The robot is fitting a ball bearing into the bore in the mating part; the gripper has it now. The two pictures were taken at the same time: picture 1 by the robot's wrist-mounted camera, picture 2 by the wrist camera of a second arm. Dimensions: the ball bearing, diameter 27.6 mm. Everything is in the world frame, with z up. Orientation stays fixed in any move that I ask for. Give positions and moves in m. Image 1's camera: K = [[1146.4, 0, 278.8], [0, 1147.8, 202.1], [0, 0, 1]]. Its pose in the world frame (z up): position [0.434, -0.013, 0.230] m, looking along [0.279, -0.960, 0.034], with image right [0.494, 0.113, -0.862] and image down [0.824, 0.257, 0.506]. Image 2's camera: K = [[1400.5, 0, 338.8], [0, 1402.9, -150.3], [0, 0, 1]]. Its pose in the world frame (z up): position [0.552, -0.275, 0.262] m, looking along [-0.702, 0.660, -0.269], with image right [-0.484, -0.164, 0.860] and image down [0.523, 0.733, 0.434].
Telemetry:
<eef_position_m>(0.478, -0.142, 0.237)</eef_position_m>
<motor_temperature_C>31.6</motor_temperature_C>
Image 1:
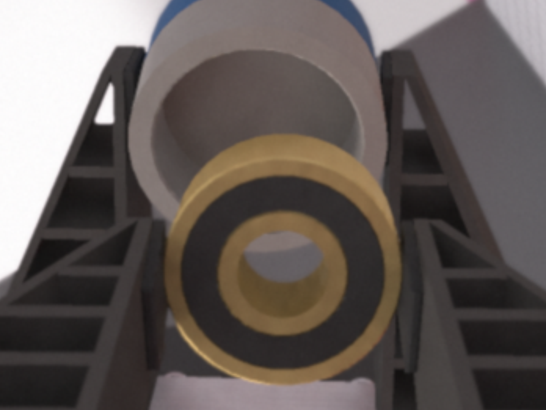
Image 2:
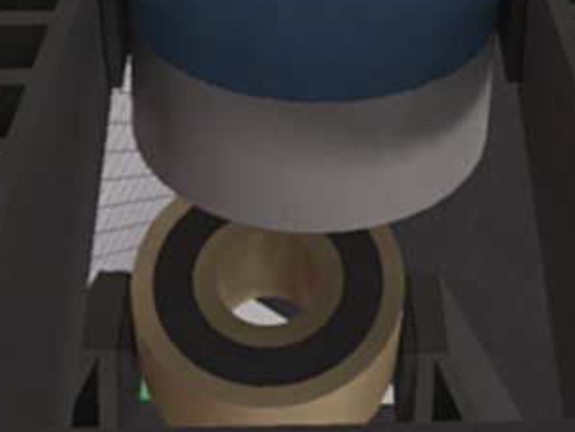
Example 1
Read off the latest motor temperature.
31.6 C

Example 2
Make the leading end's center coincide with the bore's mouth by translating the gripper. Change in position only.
(-0.009, -0.015, -0.003)

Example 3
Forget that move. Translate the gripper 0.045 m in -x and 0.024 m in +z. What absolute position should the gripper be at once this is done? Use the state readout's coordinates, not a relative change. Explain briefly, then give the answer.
Now at (0.478, -0.142, 0.237)
Move by (-0.045, 0.000, 0.024)
x: 0.478 - 0.045 = 0.433
y: -0.142 + 0.000 = -0.142
z: 0.237 + 0.024 = 0.261
=> (0.433, -0.142, 0.261)
